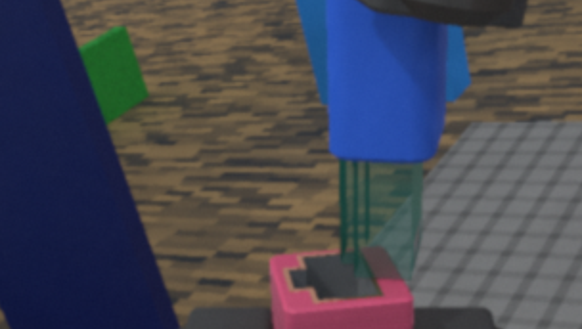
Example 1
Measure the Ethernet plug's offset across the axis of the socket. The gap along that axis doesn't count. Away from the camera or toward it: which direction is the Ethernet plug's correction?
Toward the camera.
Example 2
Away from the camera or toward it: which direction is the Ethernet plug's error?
Away from the camera.
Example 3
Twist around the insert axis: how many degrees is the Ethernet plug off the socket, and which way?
21°, clockwise
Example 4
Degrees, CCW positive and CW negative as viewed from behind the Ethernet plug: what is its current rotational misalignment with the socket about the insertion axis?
-21°
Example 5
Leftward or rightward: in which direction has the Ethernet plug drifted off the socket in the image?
Rightward
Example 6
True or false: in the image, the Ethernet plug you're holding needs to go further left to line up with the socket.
True
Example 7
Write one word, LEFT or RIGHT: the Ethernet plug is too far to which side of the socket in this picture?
RIGHT
